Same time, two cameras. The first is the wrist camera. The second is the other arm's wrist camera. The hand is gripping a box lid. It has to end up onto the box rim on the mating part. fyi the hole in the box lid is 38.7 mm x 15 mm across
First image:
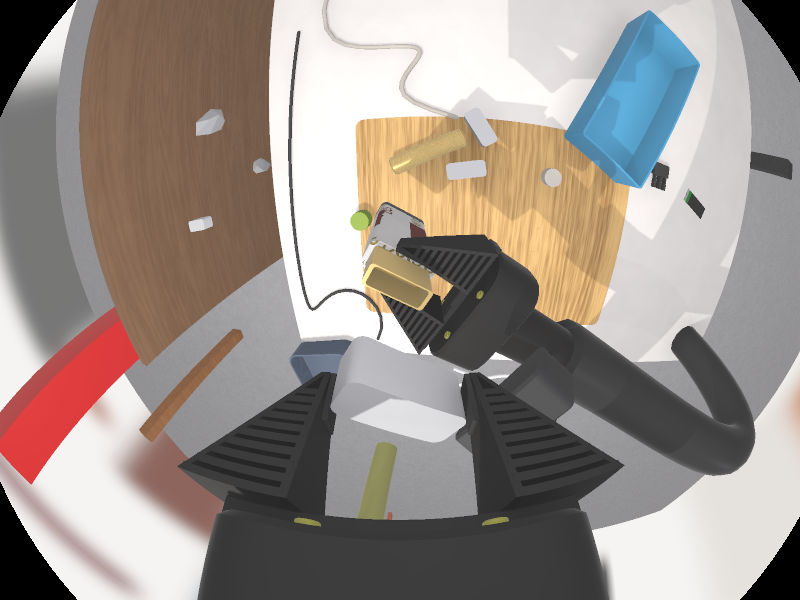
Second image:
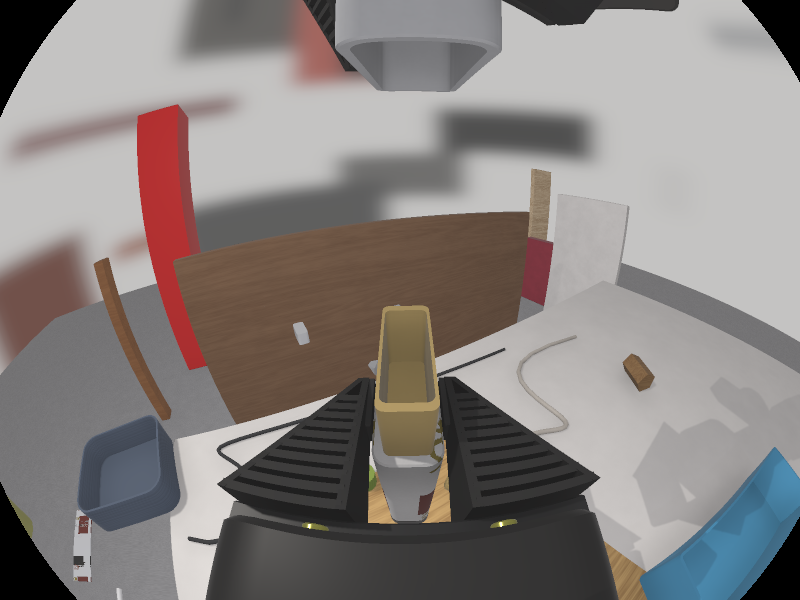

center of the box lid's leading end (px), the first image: (400, 371)
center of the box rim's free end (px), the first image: (397, 288)
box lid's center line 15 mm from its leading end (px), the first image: (400, 406)
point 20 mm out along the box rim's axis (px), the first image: (396, 309)
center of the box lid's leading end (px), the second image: (417, 74)
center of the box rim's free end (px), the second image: (406, 349)
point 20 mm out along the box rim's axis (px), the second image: (405, 281)
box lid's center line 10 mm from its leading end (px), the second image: (417, 23)
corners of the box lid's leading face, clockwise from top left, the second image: (325, 42), (511, 46), (454, 92), (377, 92)
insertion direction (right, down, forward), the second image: [0.01, 0.82, 0.57]
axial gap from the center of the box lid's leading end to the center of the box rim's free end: 6.07 cm
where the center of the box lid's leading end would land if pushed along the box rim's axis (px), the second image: (415, 351)
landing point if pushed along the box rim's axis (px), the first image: (401, 285)
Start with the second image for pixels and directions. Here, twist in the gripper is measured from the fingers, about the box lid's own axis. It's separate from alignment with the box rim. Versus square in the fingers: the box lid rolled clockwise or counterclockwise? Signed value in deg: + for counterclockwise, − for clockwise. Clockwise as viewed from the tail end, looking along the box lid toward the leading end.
-30
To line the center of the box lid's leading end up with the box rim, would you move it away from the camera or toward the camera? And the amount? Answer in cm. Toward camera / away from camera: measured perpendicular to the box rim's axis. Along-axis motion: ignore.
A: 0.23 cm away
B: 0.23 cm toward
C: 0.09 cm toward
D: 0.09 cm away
D
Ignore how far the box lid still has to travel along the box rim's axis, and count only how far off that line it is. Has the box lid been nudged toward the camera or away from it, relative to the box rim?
Toward it
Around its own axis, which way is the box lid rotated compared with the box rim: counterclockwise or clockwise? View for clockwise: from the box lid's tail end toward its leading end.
clockwise
